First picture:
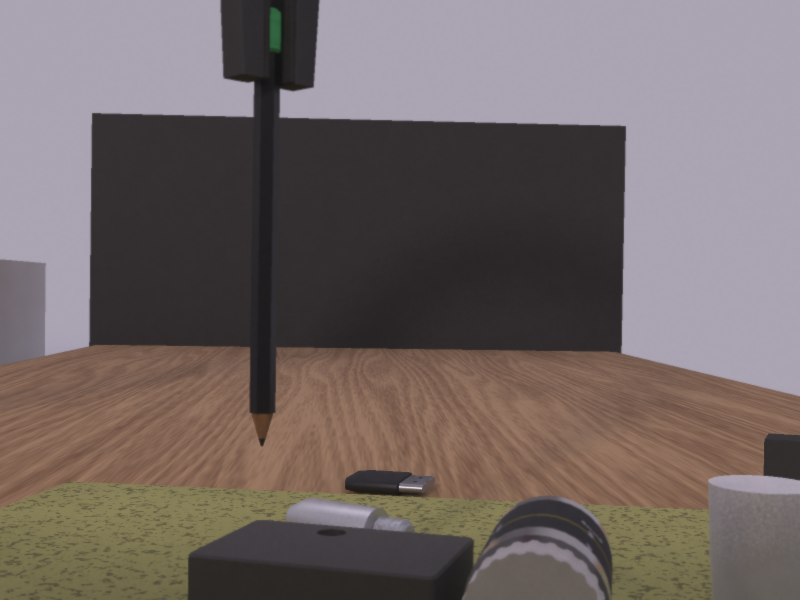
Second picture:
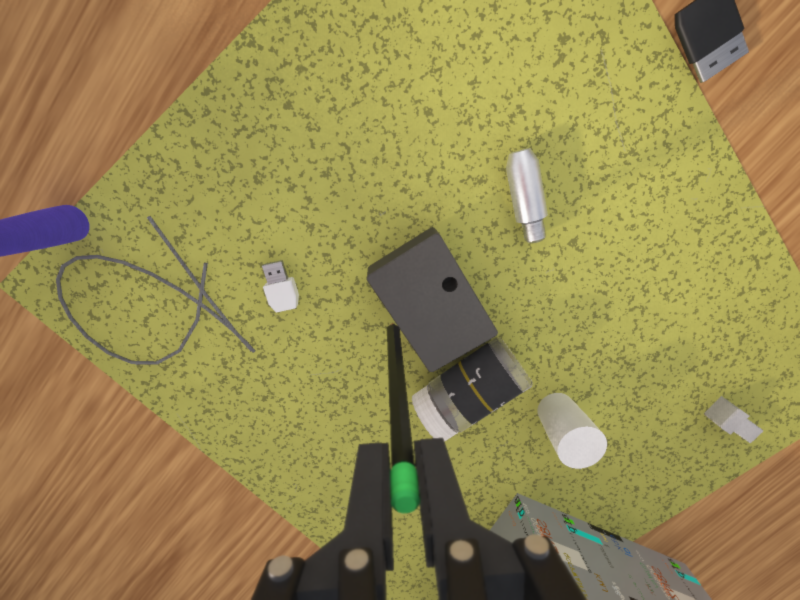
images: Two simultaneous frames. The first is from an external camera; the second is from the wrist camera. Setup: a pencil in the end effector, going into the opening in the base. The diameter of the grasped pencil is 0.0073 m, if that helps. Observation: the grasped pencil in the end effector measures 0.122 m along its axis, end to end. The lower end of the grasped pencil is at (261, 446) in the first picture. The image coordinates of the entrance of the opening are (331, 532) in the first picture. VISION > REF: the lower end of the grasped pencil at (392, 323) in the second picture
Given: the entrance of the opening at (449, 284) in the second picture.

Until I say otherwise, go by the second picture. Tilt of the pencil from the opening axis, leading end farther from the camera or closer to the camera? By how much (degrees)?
0 deg

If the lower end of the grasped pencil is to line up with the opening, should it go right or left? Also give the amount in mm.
right, 35.5 mm

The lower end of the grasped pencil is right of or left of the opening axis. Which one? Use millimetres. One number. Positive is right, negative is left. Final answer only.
-35.5

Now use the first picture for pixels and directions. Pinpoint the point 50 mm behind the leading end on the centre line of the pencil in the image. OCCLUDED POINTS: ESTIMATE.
(264, 267)

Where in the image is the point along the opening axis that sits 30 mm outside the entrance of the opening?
(333, 436)

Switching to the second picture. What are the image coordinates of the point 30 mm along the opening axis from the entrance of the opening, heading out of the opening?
(458, 301)

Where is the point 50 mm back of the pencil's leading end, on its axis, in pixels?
(395, 368)

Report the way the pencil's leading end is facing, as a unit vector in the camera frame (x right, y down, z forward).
[-0.04, -0.32, 0.95]

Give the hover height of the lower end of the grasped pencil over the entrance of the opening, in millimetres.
31.1 mm

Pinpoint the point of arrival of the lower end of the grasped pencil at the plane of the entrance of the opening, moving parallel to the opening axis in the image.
(391, 303)

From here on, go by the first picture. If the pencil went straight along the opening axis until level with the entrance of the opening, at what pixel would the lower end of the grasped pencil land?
(260, 556)

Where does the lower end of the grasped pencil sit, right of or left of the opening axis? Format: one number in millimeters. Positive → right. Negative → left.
-20.8

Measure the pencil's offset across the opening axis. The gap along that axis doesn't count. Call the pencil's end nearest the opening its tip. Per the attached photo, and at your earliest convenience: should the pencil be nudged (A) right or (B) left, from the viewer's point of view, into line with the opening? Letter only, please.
A
